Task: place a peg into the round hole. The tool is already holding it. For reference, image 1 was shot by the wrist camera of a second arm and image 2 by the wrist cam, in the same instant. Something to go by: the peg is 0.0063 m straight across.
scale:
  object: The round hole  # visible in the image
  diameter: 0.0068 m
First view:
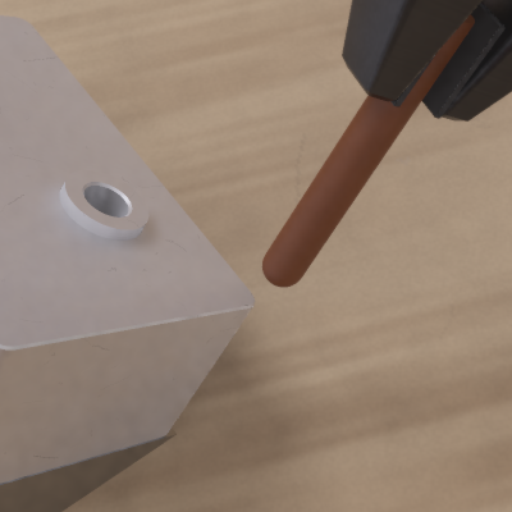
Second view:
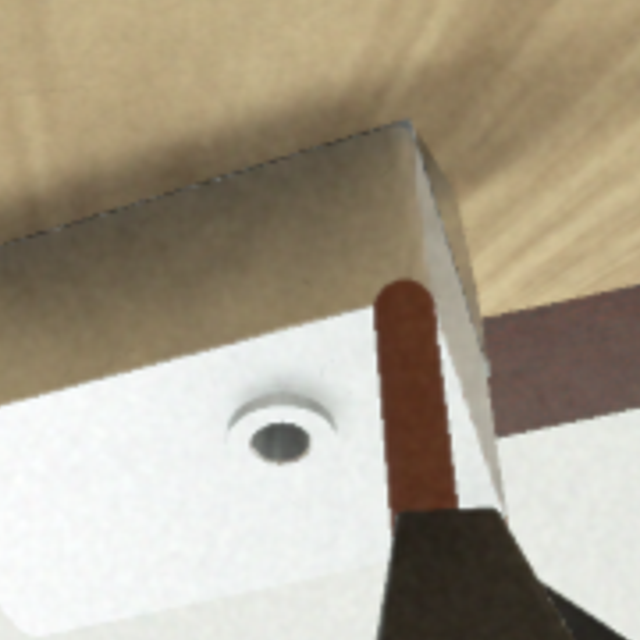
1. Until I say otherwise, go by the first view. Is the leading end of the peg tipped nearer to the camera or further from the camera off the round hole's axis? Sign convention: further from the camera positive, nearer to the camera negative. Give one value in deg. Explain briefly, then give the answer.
Leading end at (273, 281)
30 mm back along its center line: (381, 118)
If it were straight, that would be at (383, 119)
The difference has a component of 0.3 px nearer to the camera
At about 2.76 px/mm, that's 0.3 / 2.76 = 0.1 mm
Its back end leans asin(0.1 / 30) = 0° that way
So: 0
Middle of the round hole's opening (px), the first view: (107, 199)
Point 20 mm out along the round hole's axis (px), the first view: (170, 85)
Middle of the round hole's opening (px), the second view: (281, 443)
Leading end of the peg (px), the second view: (401, 289)
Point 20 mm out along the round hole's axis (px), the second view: (285, 584)
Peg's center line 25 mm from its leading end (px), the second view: (420, 480)
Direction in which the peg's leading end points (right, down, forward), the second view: [0.01, -0.81, 0.58]
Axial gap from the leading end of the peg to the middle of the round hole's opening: 0.2 mm
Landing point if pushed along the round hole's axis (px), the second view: (401, 288)
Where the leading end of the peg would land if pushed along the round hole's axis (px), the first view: (273, 281)
